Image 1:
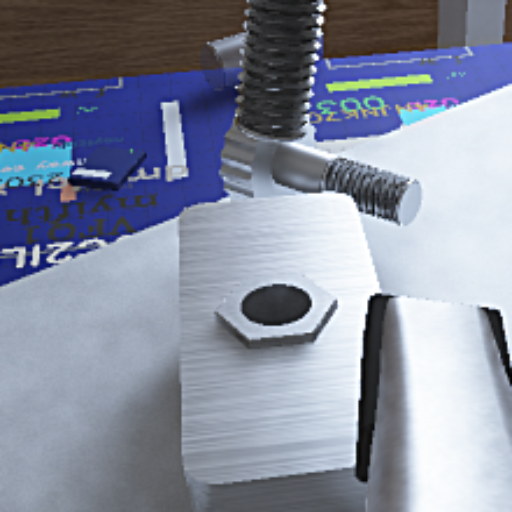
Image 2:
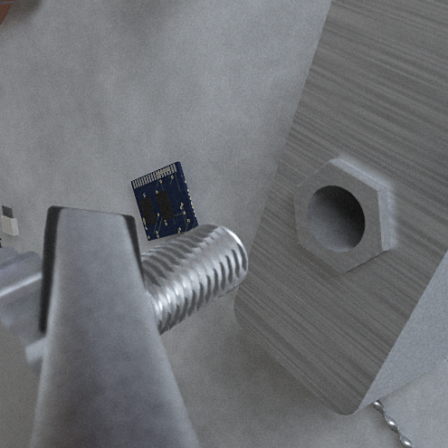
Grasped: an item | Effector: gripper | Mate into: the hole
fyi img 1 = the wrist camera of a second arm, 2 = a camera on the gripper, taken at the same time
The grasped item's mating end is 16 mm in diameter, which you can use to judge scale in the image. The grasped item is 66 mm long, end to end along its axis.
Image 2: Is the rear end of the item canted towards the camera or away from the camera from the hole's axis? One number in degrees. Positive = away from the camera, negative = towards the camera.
-11

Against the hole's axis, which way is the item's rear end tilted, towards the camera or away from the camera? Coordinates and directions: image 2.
Towards

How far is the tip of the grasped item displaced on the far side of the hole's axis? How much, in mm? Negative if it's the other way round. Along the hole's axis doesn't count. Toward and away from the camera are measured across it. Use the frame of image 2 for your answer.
-5

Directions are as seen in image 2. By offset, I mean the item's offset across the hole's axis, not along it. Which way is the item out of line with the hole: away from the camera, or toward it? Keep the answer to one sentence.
It is out of line toward the camera.

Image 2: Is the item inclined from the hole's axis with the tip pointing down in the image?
No

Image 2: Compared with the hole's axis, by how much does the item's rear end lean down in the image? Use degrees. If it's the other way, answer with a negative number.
7
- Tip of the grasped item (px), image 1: (270,129)
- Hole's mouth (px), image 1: (276,304)
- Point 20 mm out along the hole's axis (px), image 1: (268,233)
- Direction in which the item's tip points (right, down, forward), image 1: [-0.20, 0.79, 0.58]
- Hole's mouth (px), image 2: (334,218)
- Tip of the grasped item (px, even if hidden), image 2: (218,256)
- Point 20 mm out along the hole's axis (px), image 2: (279,237)
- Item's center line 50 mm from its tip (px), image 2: (49,349)
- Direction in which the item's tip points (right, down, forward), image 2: [0.72, -0.32, 0.62]
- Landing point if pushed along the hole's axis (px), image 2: (348,211)
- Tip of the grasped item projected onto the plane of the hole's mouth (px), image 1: (285,294)

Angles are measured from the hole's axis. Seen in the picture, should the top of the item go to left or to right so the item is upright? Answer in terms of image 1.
left
